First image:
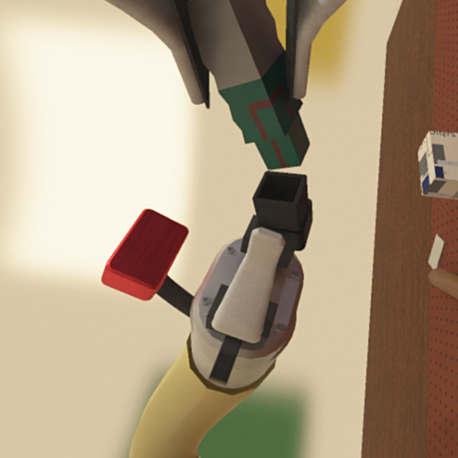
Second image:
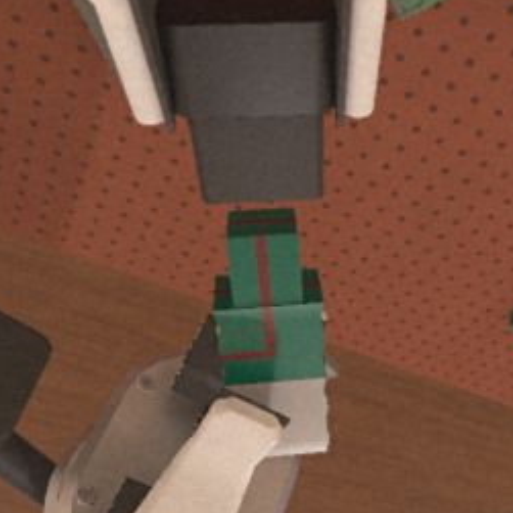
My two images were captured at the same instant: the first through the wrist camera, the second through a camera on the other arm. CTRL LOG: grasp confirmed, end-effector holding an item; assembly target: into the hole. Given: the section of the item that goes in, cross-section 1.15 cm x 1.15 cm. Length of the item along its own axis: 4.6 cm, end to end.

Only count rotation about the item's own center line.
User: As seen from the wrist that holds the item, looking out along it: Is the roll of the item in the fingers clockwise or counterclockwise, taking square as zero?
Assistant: clockwise

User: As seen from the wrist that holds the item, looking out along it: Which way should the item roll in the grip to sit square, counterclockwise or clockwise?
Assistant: counterclockwise

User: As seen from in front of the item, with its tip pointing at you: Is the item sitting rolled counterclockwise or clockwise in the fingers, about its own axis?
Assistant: counterclockwise
